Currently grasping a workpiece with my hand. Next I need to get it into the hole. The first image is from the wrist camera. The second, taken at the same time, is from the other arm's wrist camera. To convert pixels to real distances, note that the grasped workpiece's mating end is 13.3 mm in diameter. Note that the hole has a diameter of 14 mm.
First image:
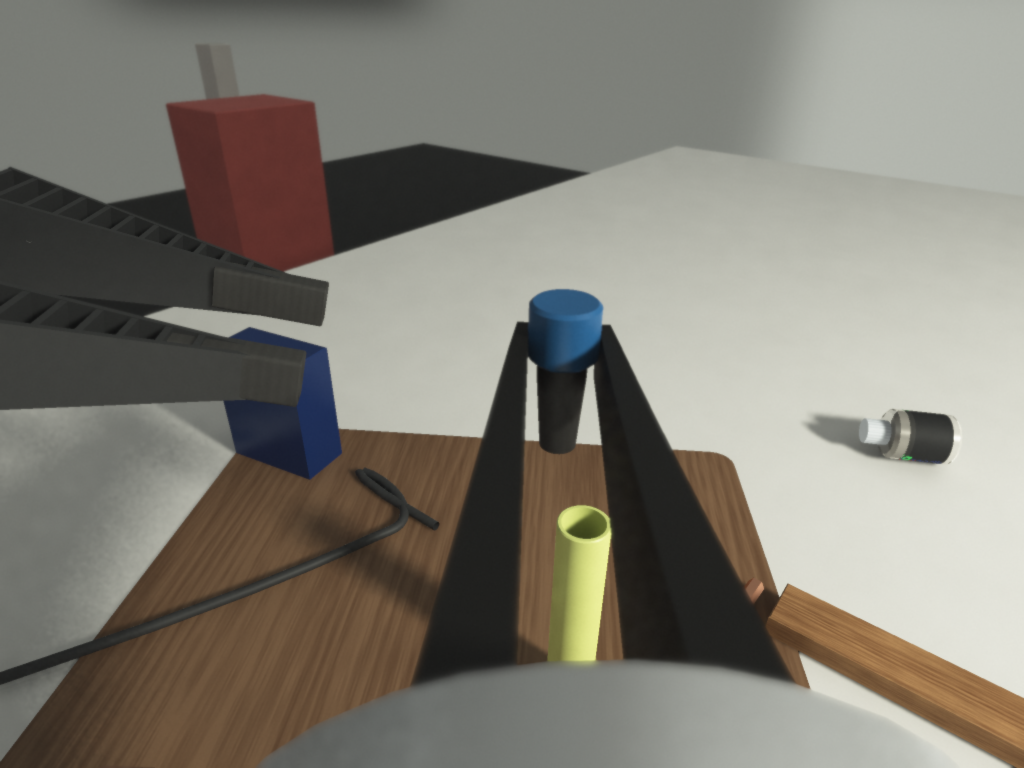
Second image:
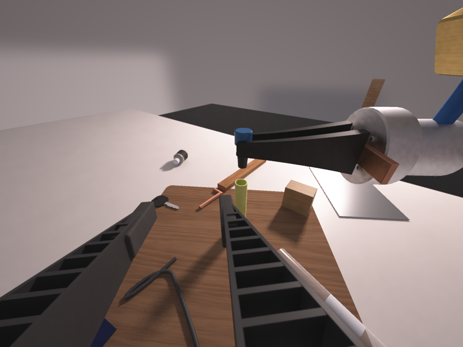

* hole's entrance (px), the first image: (584, 522)
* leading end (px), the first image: (557, 443)
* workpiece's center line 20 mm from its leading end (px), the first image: (561, 382)
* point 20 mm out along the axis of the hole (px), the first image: (589, 470)
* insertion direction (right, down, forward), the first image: [-0.02, 0.86, 0.51]
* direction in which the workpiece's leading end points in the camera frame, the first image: [-0.02, 0.86, 0.51]
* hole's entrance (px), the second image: (241, 182)
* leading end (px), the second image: (242, 166)
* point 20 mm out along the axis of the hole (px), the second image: (241, 169)
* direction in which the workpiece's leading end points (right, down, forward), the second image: [0.01, 0.84, 0.54]
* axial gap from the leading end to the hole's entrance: 30.0 mm
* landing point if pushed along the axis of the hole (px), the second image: (241, 186)
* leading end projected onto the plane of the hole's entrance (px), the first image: (552, 523)
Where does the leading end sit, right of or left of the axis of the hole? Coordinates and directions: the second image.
right
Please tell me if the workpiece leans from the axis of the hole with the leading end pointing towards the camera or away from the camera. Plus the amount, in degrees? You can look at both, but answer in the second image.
0°
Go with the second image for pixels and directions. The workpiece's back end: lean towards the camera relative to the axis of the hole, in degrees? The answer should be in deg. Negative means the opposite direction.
0
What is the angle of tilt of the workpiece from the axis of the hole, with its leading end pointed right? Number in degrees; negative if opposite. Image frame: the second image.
0
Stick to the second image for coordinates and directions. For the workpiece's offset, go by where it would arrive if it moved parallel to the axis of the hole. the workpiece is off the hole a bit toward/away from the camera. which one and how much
toward, 9.7 mm
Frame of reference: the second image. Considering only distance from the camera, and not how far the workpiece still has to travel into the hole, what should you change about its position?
Move it farther from the camera
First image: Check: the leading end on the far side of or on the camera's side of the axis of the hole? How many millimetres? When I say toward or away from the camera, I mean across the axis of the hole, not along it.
1.6 mm to the camera's side
